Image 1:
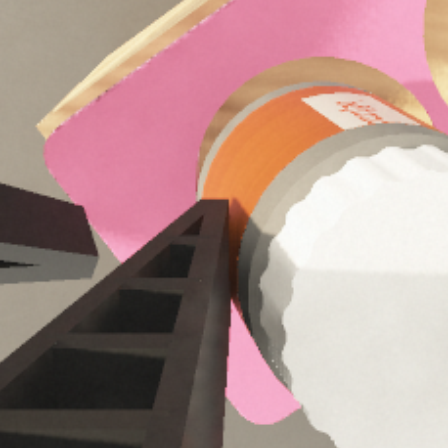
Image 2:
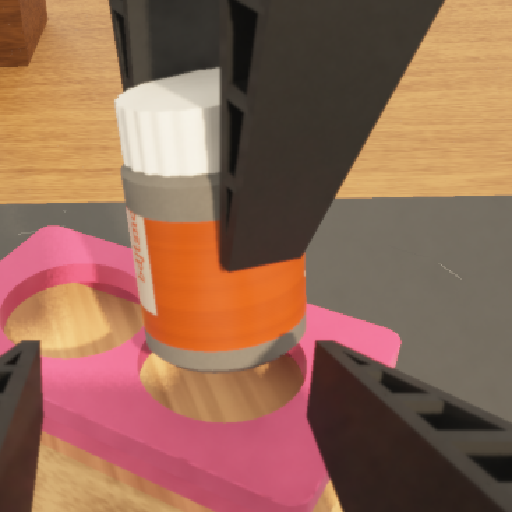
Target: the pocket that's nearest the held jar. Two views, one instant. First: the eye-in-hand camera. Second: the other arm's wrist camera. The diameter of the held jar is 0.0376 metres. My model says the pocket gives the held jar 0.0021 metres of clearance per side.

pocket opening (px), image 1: [320, 183]
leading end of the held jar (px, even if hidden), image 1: [312, 198]
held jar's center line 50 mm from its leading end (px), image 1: [418, 304]
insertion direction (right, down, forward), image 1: [0.00, -0.31, 0.95]
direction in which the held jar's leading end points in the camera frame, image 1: [-0.22, -0.30, 0.93]
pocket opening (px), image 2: [221, 361]
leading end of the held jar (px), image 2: [225, 335]
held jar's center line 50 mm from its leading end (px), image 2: [205, 121]
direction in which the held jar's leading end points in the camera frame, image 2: [0.16, 0.84, 0.52]
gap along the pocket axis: 9.7 mm
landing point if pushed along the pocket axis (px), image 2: [224, 365]
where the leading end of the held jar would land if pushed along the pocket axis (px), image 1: [310, 183]
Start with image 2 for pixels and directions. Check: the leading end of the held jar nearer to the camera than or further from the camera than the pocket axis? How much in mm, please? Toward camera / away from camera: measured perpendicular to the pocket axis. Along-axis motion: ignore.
nearer, 1.5 mm
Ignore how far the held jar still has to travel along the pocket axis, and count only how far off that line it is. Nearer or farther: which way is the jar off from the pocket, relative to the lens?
Nearer
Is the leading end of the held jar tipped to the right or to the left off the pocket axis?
right
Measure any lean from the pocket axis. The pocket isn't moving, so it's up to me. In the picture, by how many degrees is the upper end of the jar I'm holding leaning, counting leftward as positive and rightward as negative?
6.4°
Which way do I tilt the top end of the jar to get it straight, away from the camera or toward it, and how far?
Toward the camera, 11.1 degrees
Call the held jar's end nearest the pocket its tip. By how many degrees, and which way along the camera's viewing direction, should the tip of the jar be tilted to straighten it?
11.1° away from the camera
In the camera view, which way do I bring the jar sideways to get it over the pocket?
To the left
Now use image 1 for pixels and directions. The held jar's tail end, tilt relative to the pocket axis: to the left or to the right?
right
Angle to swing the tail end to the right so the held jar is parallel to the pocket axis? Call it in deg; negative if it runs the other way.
-12.8
